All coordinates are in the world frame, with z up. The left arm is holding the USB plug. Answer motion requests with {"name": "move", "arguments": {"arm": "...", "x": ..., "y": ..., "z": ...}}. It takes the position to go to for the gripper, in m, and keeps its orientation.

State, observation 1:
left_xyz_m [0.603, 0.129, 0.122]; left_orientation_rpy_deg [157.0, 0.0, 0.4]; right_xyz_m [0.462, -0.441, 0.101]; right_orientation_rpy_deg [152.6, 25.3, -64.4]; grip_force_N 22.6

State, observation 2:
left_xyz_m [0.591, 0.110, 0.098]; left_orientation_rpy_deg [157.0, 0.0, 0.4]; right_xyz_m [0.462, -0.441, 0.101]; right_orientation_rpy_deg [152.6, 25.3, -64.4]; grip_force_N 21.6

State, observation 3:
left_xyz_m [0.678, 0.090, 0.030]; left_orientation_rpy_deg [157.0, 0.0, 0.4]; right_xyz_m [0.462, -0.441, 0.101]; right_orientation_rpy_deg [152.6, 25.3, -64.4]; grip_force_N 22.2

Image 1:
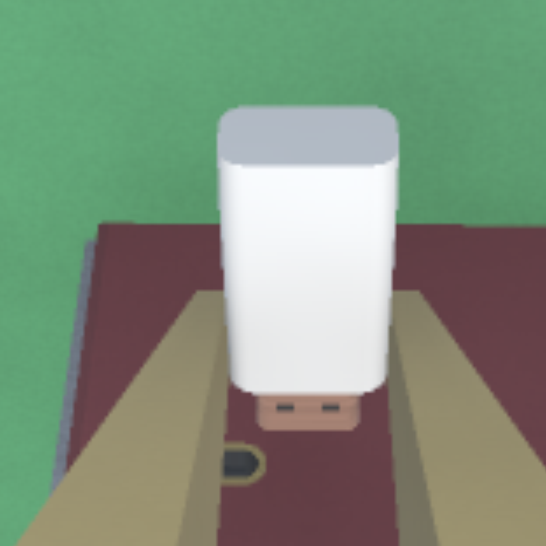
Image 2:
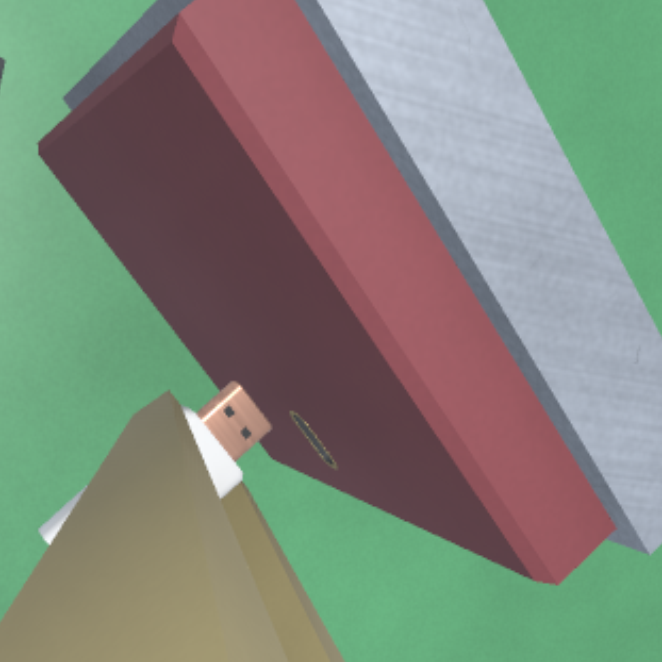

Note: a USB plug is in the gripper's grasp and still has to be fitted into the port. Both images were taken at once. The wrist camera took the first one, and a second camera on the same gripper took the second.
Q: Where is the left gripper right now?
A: [0.678, 0.090, 0.030]
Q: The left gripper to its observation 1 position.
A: {"name": "move", "arguments": {"arm": "left", "x": 0.603, "y": 0.129, "z": 0.122}}
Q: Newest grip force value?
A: 22.2 N
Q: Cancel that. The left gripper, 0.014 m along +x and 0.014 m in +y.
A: {"name": "move", "arguments": {"arm": "left", "x": 0.692, "y": 0.104, "z": 0.030}}
